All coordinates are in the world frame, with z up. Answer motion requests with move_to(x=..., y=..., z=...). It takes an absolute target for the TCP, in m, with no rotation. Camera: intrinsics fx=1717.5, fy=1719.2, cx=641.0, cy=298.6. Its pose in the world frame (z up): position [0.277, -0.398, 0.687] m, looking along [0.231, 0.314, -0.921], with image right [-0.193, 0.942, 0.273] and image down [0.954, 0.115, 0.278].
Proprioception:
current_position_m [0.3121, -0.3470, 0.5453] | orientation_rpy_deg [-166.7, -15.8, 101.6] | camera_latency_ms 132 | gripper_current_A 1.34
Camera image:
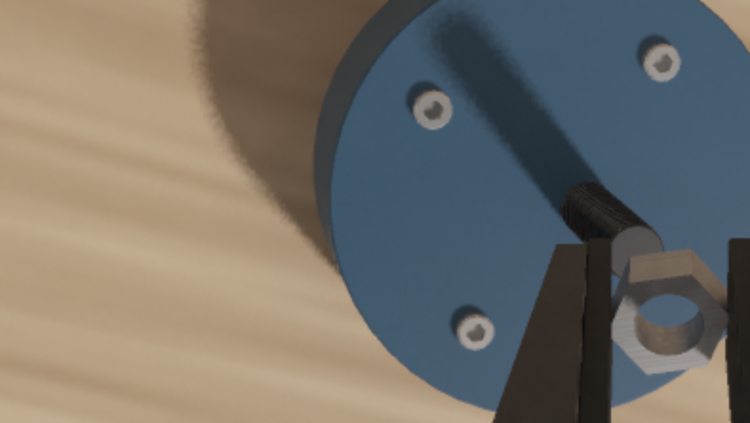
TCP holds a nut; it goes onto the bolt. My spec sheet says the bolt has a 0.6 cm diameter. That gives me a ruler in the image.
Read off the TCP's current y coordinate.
-0.3470
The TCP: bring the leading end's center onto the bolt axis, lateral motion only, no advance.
move_to(x=0.3109, y=-0.3473, z=0.5453)
